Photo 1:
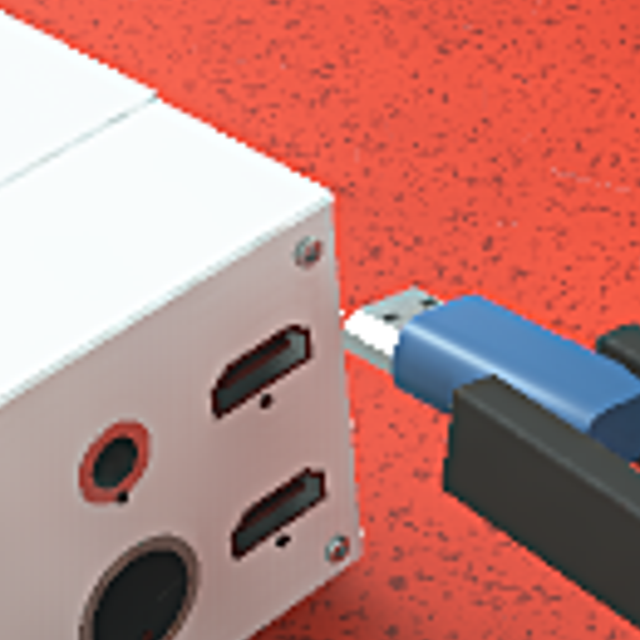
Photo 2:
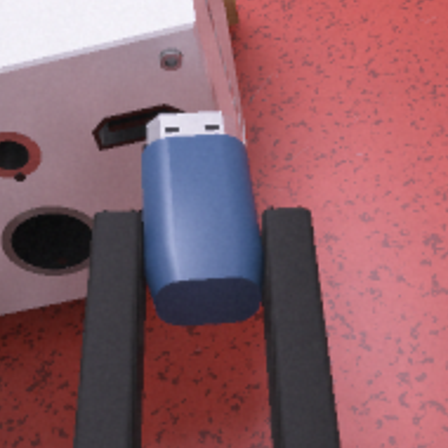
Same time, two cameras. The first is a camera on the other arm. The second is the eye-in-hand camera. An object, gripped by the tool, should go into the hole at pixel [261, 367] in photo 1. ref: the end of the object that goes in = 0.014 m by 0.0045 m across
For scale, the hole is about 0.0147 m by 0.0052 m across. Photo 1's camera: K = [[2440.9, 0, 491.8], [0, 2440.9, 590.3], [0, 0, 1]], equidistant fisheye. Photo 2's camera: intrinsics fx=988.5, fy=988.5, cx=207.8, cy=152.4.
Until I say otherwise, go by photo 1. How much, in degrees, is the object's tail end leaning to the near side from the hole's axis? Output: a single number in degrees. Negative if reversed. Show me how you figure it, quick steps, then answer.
If it were straight, the object would be seen about 54° from end-on
It's seen about 52° from end-on
Its tail end leans 54 - 52 = 2° to the near side, so its tip points to the far side
Answer: 2
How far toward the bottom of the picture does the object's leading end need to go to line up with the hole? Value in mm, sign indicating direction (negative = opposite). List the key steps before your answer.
Tip at x=383, y=314, hole at x=261, y=367
Gap along the axis ≈ 11.8 mm
Pushed straight in, it lands at x=316, y=276
Its miss has a component of 106.7 px toward the top of the picture
Scale that way ≈ 8.11 px/mm
Offset = 106.7 / 8.11 = 13.2 mm
Answer: 13.2
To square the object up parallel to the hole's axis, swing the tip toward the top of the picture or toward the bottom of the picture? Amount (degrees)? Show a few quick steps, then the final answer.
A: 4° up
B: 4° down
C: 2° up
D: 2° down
Tip at x=383, y=314
30 mm back along its center line: x=568, y=408
If it were straight, that would be at x=568, y=420
The difference has a component of 10.0 px toward the top of the picture
At about 8.78 px/mm, that's 10.0 / 8.78 = 1.1 mm
Its tail end leans asin(1.1 / 30) = 2° that way, so its tip points toward the bottom of the picture
Answer: C
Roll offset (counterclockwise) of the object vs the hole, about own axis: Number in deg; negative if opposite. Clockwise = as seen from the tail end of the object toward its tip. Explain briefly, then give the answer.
Across its tip, its midline runs from x=382, y=330 to x=384, y=297
Matched to the hole, that would run from x=385, y=329 to x=381, y=299
So it's rolled about 12° clockwise
Answer: -12
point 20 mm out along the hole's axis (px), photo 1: x=374, y=436
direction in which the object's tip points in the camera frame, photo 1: [-0.73, -0.42, 0.54]
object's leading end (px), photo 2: x=190, y=123
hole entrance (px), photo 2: x=139, y=125
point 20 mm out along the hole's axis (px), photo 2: x=143, y=208
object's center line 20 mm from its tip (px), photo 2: x=199, y=208
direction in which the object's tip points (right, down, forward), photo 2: [-0.07, -0.64, 0.77]
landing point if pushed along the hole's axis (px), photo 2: x=185, y=77
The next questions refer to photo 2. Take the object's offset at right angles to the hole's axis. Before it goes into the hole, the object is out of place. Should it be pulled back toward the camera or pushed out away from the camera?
Pushed out
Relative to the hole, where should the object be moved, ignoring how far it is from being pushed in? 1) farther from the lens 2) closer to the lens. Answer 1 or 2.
1
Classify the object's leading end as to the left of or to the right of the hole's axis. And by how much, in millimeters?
8.5 mm right
